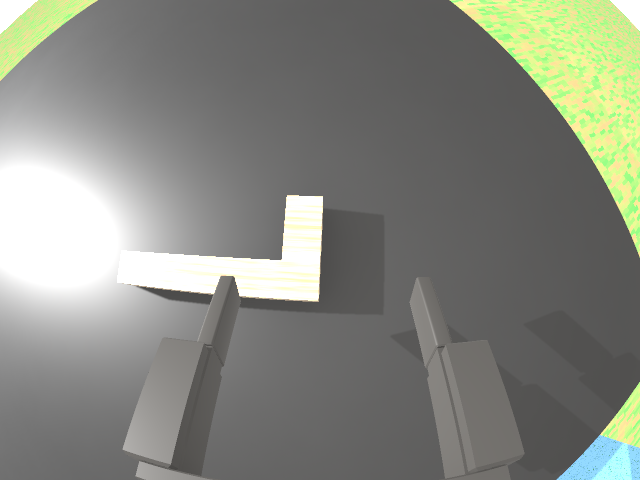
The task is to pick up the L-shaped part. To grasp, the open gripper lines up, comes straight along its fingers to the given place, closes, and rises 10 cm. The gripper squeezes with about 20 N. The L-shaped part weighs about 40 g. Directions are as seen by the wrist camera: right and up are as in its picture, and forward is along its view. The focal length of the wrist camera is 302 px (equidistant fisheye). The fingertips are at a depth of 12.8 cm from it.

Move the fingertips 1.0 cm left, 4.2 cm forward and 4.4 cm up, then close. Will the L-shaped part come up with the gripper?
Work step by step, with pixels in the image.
Open fingertips: (241, 201) and (374, 201)
Their height above the table: 1.8 cm
Way in: clear.
The fingers overlap it by 1.1 cm from their tips.
Width at the pads: 2.0 cm
Once gripped, the pads press on it head-on.
Weight: about 40 g
Center of mass: (231, 266)
The pads can hold that.
Answer: Yes.
